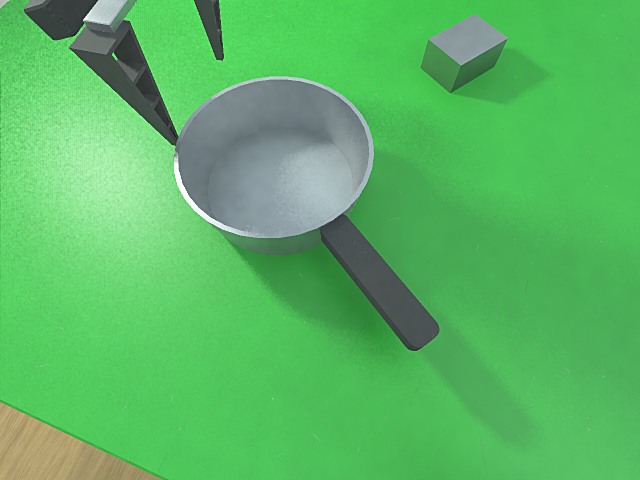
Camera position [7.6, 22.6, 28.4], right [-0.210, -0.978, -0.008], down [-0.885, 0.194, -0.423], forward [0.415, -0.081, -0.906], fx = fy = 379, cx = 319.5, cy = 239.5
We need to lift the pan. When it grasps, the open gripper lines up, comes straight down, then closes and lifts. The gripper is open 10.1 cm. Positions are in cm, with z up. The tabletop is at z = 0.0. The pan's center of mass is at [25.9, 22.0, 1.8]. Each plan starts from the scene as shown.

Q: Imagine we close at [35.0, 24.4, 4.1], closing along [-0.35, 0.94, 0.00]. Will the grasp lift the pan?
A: No

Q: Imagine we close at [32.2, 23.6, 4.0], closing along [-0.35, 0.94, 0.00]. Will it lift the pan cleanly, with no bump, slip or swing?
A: No

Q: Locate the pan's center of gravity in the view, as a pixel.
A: [282, 179]
